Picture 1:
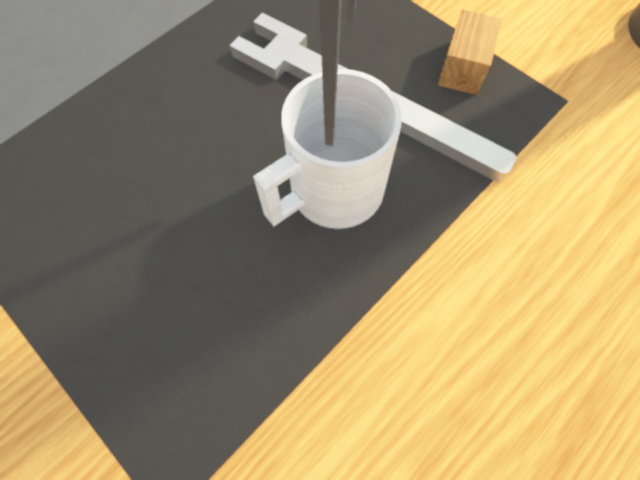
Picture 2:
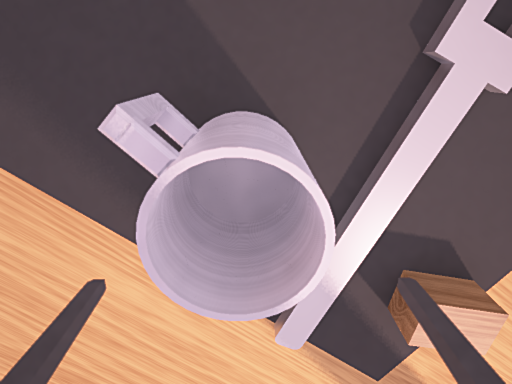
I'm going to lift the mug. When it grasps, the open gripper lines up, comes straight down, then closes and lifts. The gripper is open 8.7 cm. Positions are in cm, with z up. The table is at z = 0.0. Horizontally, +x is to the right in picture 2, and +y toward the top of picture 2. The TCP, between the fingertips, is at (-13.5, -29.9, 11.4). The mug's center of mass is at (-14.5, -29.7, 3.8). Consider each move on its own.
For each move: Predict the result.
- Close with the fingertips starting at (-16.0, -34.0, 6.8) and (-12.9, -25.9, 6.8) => It's held firmly, and lifts cleanly.
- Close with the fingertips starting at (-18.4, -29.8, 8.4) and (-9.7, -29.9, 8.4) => It's held firmly, and lifts cleanly.
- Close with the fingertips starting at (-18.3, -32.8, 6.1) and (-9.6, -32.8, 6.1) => It slips out as the fingers close.
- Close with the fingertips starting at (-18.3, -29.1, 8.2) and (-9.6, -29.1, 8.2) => It's held firmly, and lifts cleanly.
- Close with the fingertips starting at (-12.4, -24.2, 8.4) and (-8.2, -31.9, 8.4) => The fingers miss it, and close on air.
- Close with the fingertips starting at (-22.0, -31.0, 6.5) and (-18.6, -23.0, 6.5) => The fingers miss it, and close on air.
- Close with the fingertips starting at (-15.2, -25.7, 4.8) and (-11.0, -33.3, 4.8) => It's held firmly, and lifts cleanly.
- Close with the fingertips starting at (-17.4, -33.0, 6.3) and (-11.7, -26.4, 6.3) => It's held firmly, and lifts cleanly.
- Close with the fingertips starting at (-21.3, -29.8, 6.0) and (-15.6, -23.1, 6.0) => It's held firmly, and lifts cleanly.
